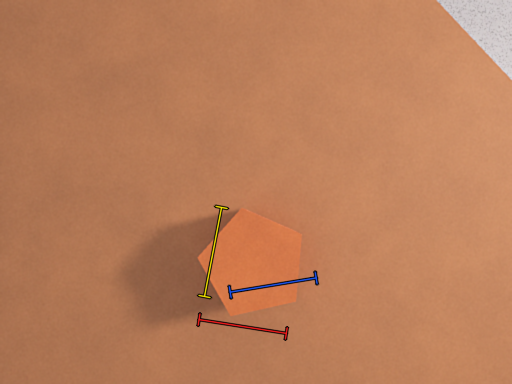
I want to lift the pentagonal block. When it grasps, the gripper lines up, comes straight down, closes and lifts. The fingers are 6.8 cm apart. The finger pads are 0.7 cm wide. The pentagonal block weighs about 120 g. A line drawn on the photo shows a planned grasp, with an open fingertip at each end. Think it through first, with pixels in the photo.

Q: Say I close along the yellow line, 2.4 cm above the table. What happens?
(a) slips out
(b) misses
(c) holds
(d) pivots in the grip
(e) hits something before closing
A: Open fingertips: [204, 296] and [221, 207]
Way in: clear.
The fingers overlap it by 1.0 cm from their tips.
They meet a corner or a slope.
That's too steep for friction to hold.
Answer: a
